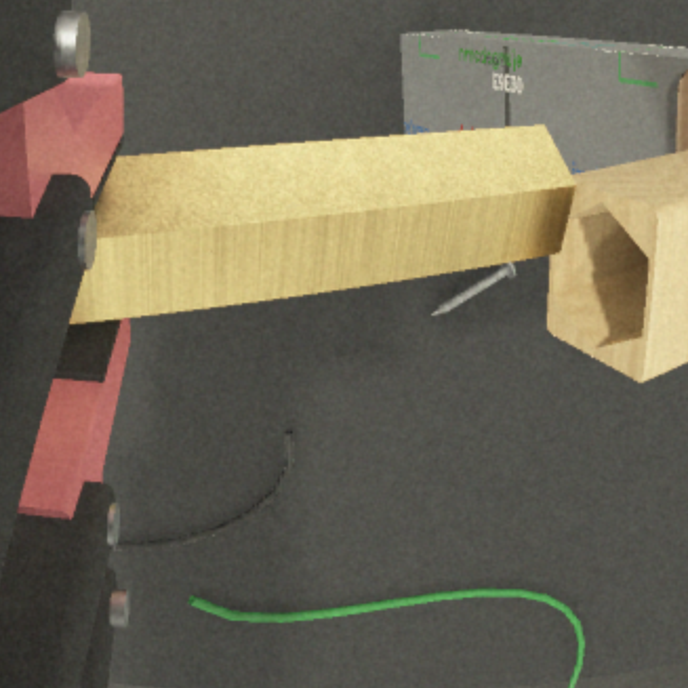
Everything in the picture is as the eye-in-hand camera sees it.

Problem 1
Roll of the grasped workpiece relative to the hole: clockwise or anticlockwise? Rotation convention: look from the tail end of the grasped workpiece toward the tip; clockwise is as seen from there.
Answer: clockwise

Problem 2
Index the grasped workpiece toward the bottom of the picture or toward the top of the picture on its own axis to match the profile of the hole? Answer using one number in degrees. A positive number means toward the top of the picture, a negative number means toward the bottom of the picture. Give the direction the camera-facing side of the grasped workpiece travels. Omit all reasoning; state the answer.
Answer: 13

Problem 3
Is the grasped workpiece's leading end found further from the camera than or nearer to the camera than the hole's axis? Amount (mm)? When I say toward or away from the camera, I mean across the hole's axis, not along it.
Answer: further, 6 mm

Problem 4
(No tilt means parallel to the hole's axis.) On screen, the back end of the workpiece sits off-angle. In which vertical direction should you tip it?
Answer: Down

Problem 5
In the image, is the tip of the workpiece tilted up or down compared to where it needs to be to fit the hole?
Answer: down

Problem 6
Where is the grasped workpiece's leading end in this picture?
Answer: [531, 192]

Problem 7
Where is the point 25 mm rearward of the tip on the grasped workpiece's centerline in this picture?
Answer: [377, 210]

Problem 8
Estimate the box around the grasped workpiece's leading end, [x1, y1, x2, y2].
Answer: [493, 126, 574, 254]

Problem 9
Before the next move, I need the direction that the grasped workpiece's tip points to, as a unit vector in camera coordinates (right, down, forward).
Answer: [0.95, -0.08, 0.31]

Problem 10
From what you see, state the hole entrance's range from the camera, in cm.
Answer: 11.2 cm

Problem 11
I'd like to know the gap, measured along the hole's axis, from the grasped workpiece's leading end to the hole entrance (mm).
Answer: 4 mm

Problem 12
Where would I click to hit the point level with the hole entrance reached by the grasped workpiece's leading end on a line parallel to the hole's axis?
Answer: [550, 188]

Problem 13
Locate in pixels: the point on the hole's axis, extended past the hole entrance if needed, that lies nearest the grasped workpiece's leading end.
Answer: [579, 283]

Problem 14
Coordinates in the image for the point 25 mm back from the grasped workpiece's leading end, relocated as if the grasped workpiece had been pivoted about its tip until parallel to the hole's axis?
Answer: [380, 222]
